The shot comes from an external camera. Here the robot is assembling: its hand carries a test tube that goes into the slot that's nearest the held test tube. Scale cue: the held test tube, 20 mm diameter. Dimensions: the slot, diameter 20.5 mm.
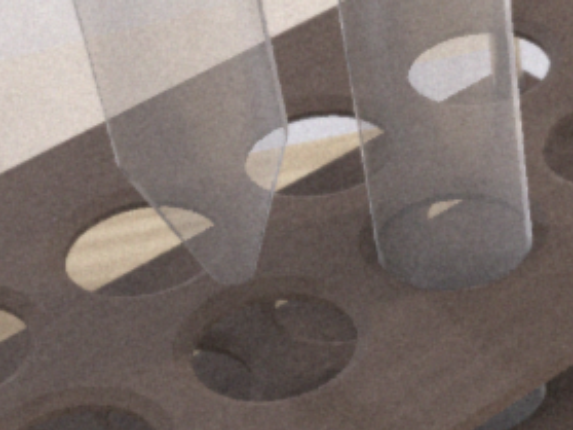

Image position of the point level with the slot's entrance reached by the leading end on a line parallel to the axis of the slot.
(245, 322)

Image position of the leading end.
(234, 273)

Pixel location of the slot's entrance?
(272, 338)

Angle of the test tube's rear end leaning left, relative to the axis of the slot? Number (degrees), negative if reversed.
1

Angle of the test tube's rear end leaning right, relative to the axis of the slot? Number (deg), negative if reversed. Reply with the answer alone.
-1

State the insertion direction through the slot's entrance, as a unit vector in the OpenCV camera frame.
[0.06, 0.71, 0.70]

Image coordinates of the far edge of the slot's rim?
(261, 288)

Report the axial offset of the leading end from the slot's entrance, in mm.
8

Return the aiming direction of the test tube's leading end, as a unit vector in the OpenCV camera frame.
[0.10, 0.77, 0.64]

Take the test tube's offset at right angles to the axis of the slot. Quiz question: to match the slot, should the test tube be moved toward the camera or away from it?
Toward it

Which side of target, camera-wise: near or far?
Far.

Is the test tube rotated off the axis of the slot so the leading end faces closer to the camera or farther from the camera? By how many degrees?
5° closer

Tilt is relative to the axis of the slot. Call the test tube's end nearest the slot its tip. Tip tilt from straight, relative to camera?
5° toward the camera.
